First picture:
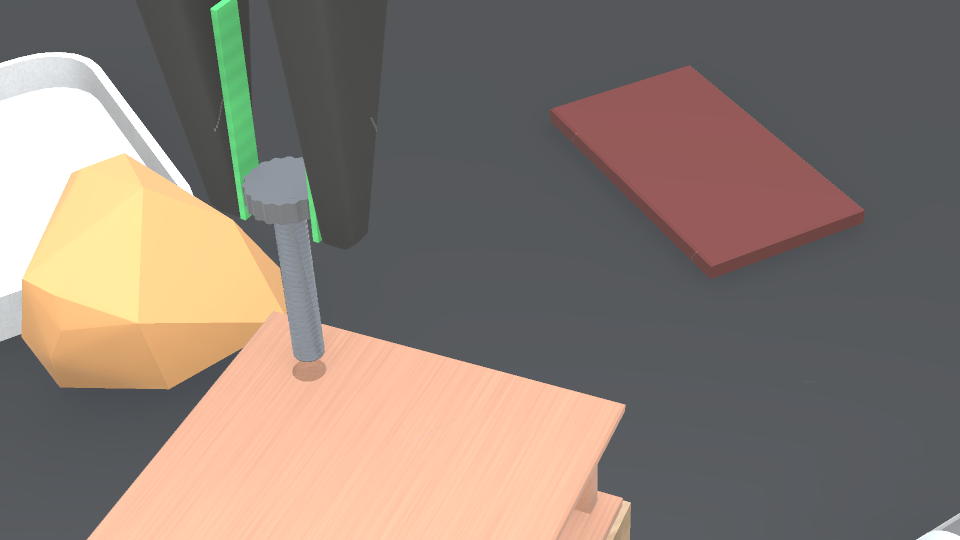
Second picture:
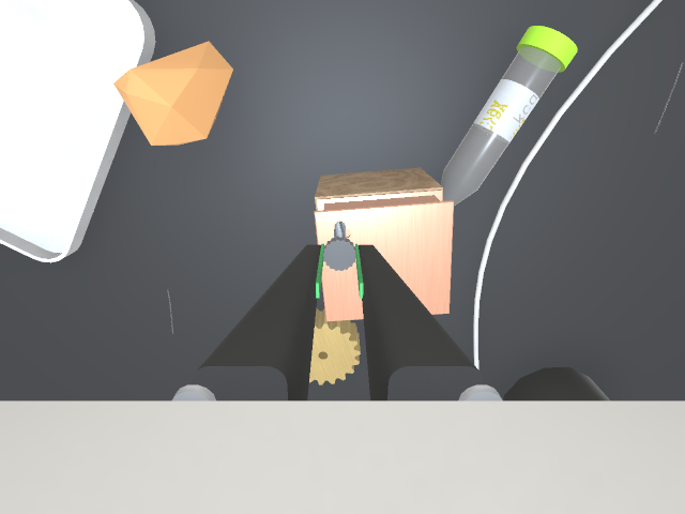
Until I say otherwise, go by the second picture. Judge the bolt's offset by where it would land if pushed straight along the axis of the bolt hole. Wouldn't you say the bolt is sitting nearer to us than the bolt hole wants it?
Yes
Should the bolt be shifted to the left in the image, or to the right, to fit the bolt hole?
It should be shifted to the right.
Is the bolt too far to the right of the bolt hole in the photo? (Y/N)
N
